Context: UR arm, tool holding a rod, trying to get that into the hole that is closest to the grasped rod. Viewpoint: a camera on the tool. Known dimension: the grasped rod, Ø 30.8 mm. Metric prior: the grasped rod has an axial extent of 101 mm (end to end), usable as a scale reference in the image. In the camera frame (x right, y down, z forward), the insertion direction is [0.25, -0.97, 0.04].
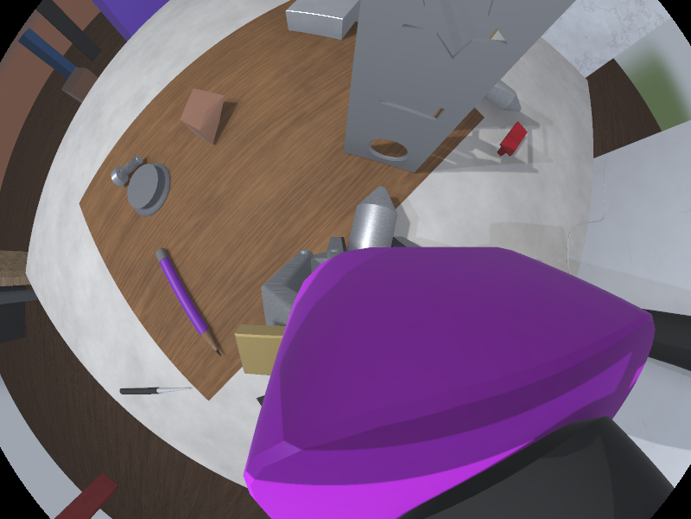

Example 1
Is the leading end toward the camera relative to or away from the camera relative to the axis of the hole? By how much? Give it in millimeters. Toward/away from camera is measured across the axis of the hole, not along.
Toward, 2.5 mm
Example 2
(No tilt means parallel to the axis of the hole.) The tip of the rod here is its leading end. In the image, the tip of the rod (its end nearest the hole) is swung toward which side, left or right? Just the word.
left
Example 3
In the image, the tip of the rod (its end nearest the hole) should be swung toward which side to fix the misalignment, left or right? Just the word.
right
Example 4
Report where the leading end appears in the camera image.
[381, 188]
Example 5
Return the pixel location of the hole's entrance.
[388, 150]
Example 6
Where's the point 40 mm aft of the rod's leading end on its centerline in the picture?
[371, 239]
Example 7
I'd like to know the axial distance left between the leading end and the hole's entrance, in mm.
34.0 mm
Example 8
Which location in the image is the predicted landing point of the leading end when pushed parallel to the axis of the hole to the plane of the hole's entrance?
[391, 149]
